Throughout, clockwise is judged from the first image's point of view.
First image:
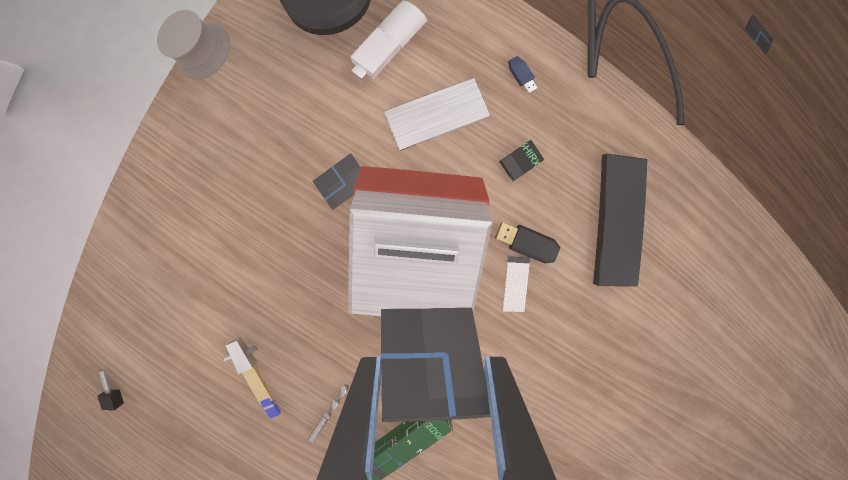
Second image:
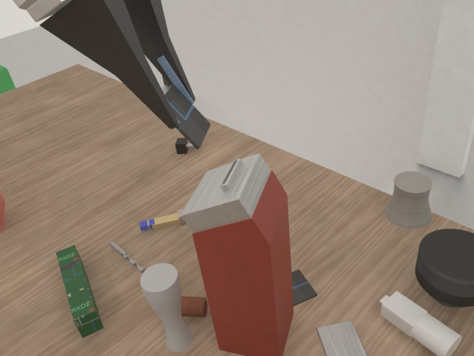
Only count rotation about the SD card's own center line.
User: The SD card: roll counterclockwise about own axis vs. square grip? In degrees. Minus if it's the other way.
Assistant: -3
